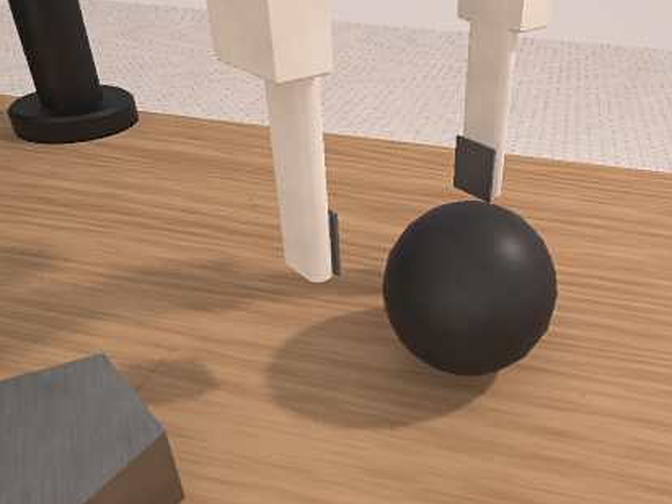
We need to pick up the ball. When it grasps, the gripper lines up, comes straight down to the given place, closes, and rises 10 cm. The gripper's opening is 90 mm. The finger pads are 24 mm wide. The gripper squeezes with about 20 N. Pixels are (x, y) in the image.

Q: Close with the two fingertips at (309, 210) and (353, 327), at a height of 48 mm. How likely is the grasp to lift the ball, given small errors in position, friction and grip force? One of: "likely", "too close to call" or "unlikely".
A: unlikely
